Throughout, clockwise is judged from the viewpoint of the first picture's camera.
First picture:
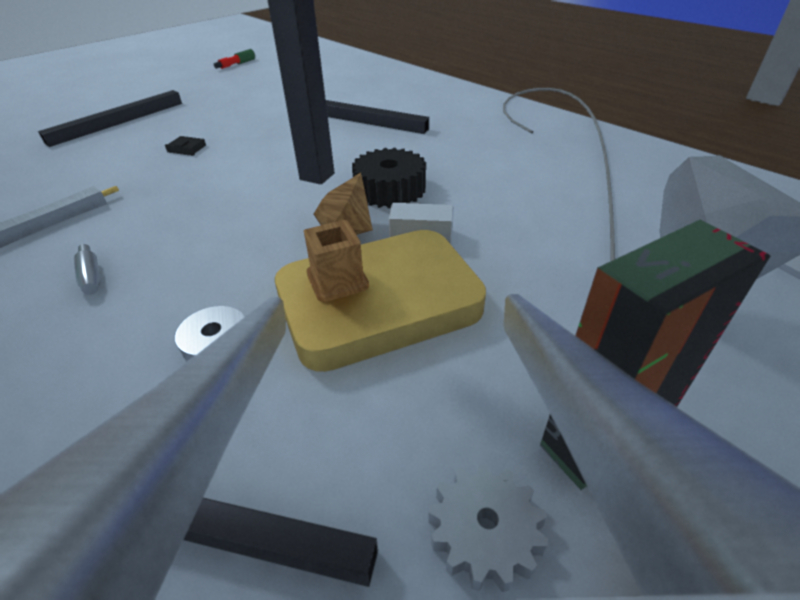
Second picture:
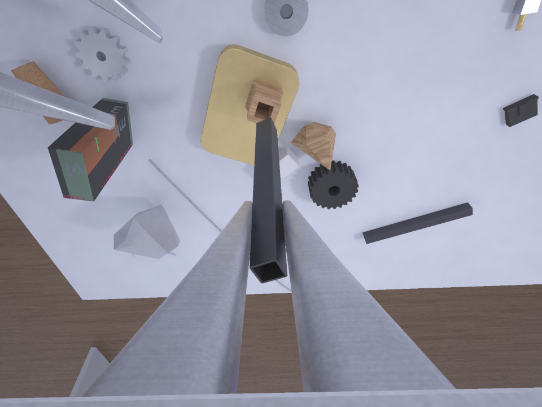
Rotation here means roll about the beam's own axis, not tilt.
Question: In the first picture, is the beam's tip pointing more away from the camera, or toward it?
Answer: Away
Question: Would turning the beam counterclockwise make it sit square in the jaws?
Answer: No
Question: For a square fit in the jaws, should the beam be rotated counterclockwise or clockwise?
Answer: Clockwise
